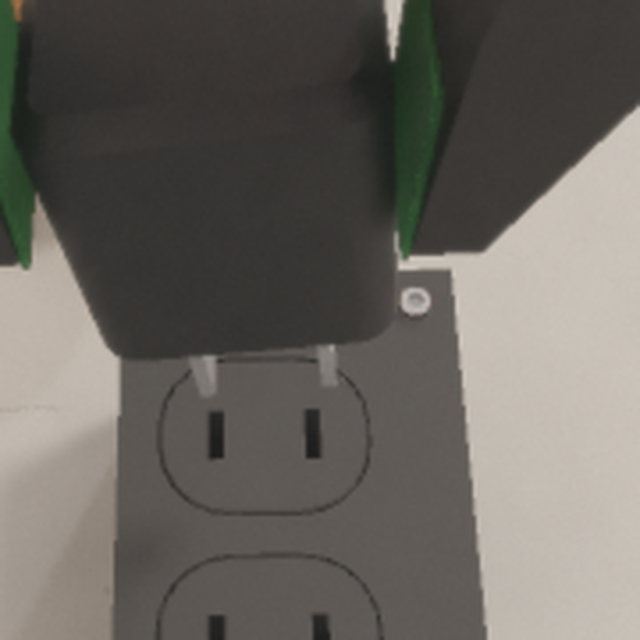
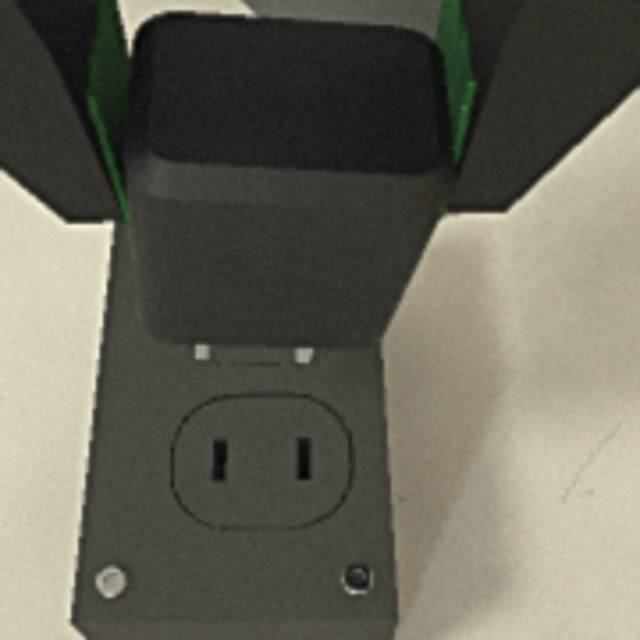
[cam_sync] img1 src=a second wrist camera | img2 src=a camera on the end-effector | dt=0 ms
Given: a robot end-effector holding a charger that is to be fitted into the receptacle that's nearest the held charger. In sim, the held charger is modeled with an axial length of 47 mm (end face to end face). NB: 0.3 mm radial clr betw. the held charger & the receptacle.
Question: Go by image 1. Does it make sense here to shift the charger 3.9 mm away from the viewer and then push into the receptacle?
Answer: No. Swing the charger's tail end 8 deg to the right and 5 deg toward the viewer, pivoting on its bottom. Then make that move, and push it straight in.
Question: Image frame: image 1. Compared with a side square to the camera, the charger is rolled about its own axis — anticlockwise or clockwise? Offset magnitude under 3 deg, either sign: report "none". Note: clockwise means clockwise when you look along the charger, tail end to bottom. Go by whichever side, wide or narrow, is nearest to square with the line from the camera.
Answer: clockwise
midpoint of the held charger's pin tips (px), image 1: [268, 366]
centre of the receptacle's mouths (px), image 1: [264, 434]
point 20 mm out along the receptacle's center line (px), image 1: [267, 369]
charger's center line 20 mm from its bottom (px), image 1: [243, 253]
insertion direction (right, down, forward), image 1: [0.02, 0.38, 0.93]
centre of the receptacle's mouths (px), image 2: [261, 459]
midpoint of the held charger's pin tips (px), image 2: [252, 338]
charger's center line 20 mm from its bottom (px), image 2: [265, 260]
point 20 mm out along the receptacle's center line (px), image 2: [254, 399]
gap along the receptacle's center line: 29.0 mm
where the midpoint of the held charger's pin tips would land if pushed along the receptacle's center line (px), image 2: [263, 435]
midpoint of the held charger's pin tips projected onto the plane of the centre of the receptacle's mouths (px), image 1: [263, 462]
